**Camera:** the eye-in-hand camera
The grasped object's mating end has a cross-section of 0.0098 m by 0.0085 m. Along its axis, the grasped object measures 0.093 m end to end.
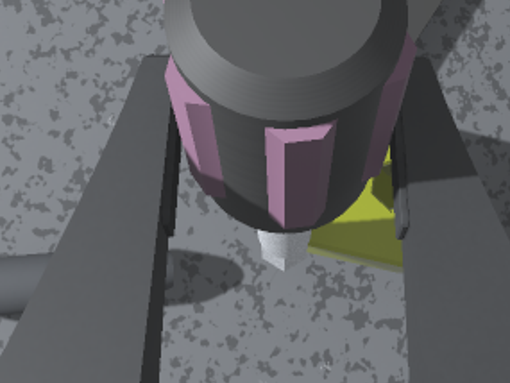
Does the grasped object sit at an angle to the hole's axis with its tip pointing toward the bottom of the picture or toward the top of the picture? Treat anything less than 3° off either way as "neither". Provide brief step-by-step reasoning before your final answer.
Tip at (284,246)
50 mm back along its center line: (284,149)
If it were straight, that would be at (365,228)
The difference has a component of 98.1 px toward the top of the picture
At about 7.34 px/mm, that's 98.1 / 7.34 = 13.4 mm
Its back end leans asin(13.4 / 50) = 16° that way, so its tip points toward the bottom of the picture
Answer: down

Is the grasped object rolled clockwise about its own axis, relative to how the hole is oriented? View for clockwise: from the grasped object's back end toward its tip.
no

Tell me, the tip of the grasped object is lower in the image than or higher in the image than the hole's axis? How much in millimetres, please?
5.4 mm lower

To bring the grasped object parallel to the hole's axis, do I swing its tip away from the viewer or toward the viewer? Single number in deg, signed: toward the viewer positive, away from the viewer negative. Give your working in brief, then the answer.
Tip at (284,246)
50 mm back along its center line: (284,149)
If it were straight, that would be at (365,228)
The difference has a component of 51.0 px toward the viewer
At about 6.78 px/mm, that's 51.0 / 6.78 = 7.5 mm
Its back end leans asin(7.5 / 50) = 9° that way, so its tip points away from the viewer
Answer: 9

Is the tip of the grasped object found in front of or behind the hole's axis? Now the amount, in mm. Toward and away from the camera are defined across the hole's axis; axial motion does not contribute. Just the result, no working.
27.5 mm in front

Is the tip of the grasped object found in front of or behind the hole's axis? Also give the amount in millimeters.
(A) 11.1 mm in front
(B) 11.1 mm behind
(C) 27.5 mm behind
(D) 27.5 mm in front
D
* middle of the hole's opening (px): (395,184)
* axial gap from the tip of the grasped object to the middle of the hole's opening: 4.2 mm
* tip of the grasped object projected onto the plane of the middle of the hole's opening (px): (279,247)
